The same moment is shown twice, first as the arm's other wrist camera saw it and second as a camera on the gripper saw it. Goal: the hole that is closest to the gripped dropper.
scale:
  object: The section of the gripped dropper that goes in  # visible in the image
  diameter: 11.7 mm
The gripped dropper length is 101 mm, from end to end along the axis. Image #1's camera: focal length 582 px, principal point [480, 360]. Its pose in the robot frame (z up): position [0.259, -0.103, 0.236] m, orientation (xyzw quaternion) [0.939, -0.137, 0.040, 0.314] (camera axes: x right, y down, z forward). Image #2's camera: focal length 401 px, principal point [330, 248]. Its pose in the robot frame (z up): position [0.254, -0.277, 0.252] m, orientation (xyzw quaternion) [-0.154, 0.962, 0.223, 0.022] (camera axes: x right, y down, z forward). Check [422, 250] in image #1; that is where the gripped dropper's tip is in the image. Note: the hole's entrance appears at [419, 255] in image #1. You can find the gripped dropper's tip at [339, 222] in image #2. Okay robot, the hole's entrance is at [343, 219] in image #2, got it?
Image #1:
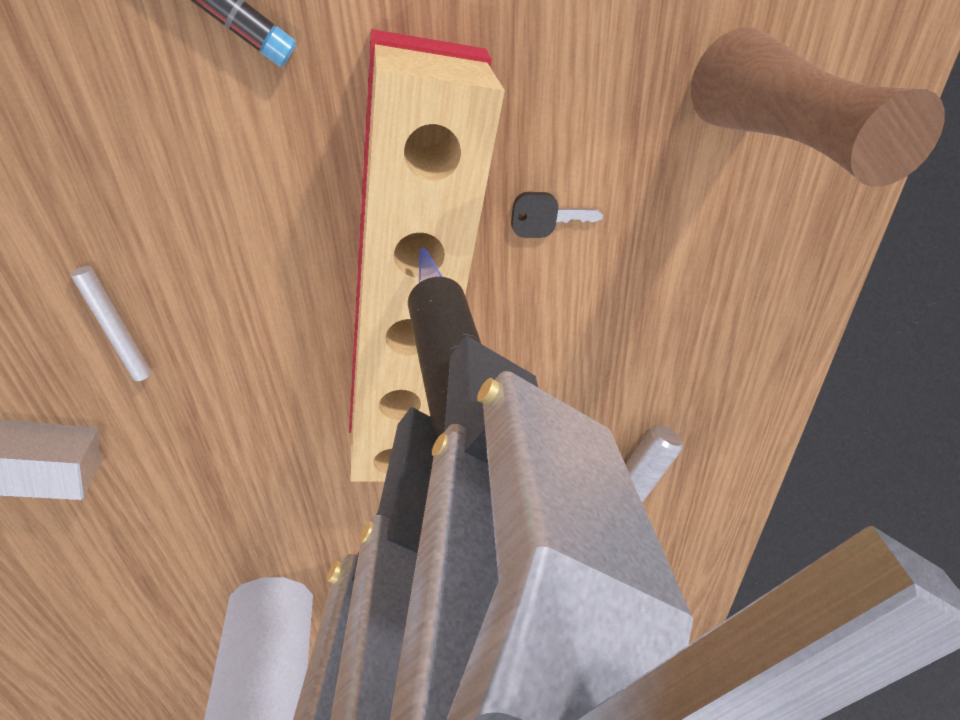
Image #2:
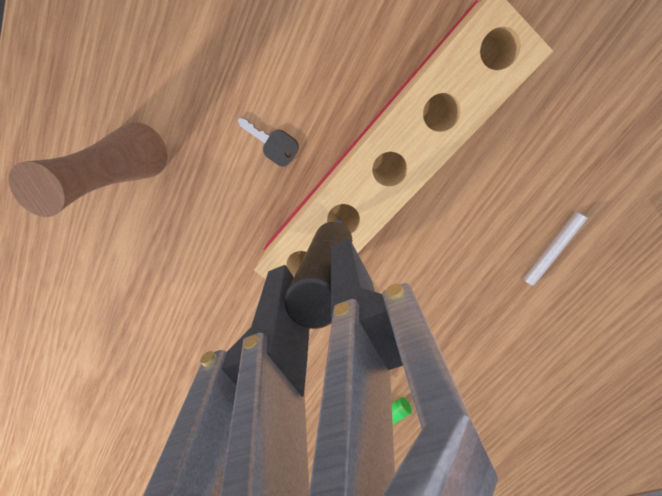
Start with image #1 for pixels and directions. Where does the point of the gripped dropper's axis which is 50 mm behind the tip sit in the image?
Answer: [445, 335]
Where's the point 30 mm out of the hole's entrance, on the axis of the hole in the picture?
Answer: [425, 302]
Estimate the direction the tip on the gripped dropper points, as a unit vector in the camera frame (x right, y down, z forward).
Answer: [-0.21, -0.64, 0.74]
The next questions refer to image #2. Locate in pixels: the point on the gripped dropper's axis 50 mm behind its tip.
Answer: [329, 252]
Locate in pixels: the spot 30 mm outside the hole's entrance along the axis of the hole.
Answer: [341, 238]
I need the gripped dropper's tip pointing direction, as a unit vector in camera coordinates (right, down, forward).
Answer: [0.11, -0.33, 0.94]
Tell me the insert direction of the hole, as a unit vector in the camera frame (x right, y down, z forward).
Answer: [0.06, -0.37, 0.93]
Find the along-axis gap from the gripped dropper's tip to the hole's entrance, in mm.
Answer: 0.2 mm
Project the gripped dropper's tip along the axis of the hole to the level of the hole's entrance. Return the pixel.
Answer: [339, 221]
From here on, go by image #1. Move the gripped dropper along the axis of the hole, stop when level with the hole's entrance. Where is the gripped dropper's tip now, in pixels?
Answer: [422, 249]
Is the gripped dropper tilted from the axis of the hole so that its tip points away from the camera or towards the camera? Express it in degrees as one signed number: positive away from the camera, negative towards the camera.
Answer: -1
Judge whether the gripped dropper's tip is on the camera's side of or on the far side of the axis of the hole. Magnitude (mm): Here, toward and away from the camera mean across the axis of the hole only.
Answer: camera's side, 2.1 mm
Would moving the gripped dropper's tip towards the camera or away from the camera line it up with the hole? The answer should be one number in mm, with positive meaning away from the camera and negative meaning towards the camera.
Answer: +2.1
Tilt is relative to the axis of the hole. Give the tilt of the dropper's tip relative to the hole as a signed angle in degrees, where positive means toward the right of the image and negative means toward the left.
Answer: -3°
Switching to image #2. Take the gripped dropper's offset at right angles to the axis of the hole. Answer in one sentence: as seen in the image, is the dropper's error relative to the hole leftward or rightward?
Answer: Its error is leftward.
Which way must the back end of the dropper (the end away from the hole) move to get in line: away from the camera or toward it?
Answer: Away from the camera
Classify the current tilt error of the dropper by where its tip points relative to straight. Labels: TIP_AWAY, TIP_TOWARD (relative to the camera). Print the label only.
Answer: TIP_AWAY
